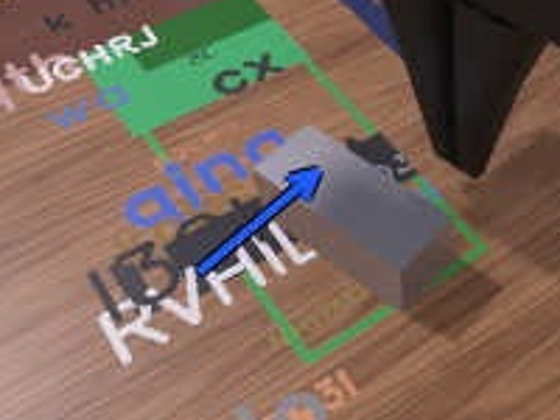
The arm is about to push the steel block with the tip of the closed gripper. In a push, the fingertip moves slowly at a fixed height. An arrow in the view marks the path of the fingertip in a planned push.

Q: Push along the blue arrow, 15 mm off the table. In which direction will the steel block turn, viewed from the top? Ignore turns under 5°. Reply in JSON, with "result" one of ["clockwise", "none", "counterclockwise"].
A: {"result": "clockwise"}
